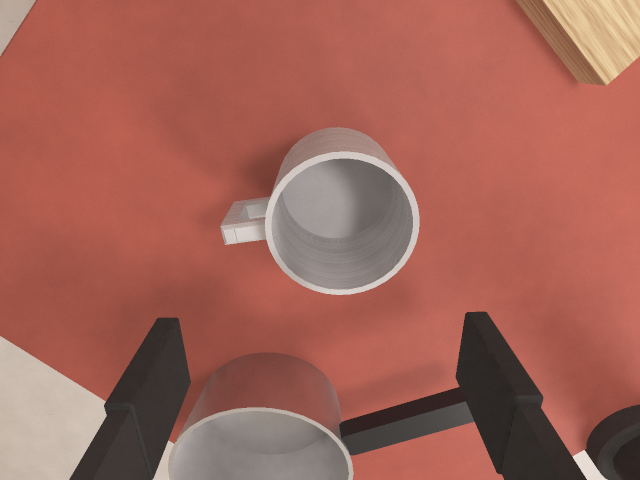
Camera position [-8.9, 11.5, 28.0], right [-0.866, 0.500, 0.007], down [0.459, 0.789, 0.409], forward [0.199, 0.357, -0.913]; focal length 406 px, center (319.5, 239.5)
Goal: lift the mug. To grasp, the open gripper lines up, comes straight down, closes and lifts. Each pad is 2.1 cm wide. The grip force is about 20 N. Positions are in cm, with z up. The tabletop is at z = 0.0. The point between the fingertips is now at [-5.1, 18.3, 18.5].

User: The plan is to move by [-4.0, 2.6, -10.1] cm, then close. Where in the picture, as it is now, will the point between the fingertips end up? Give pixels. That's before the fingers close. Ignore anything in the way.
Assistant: [411, 225]

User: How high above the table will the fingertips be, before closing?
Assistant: 8.4 cm

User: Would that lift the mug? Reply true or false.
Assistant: false
